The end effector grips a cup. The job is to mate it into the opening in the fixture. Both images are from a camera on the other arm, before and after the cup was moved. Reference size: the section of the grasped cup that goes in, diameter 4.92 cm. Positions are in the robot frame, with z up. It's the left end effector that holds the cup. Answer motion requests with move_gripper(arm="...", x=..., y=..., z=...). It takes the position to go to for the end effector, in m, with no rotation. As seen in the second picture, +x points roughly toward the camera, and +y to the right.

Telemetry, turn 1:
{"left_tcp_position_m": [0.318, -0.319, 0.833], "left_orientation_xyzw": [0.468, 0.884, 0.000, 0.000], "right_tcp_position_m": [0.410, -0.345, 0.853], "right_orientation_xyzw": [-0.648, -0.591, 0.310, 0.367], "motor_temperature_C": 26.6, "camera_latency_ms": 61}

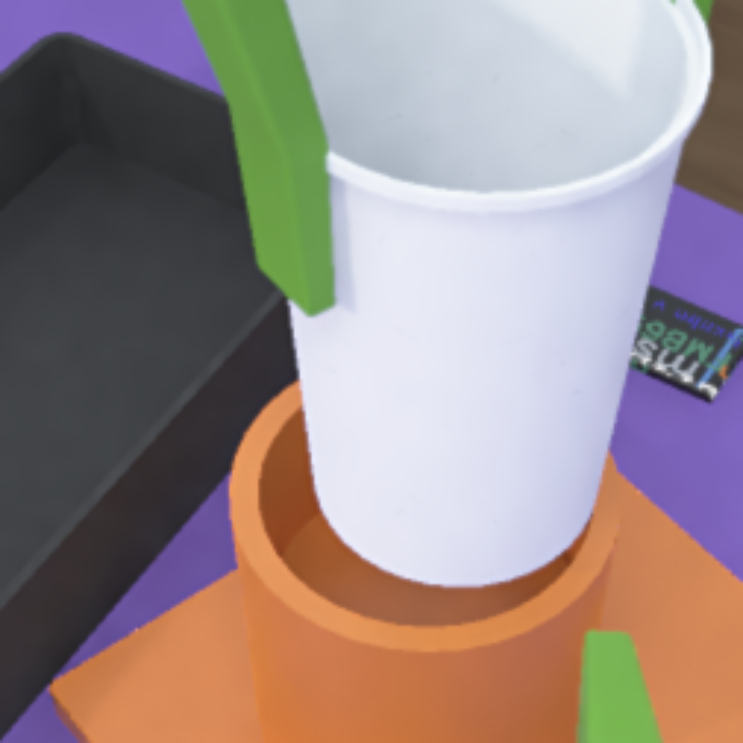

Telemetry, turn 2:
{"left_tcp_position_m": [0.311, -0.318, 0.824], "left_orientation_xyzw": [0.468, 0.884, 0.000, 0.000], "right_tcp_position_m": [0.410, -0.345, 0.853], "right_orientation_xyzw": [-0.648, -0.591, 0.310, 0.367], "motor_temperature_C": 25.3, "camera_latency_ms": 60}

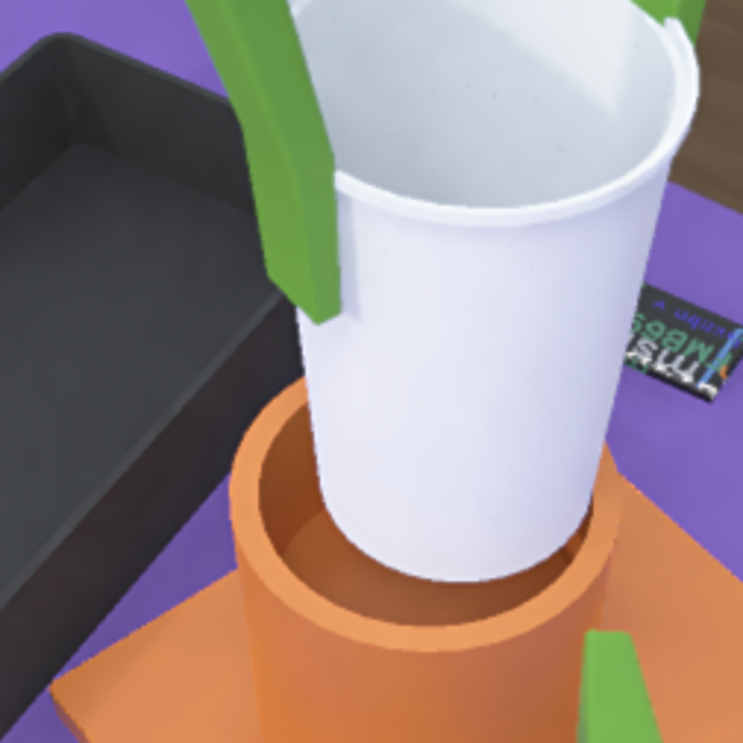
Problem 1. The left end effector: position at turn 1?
[0.318, -0.319, 0.833]
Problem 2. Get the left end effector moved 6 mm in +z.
move_gripper(arm="left", x=0.311, y=-0.318, z=0.830)
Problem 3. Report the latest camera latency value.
60 ms
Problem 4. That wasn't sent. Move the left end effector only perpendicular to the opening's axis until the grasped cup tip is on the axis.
move_gripper(arm="left", x=0.313, y=-0.323, z=0.824)
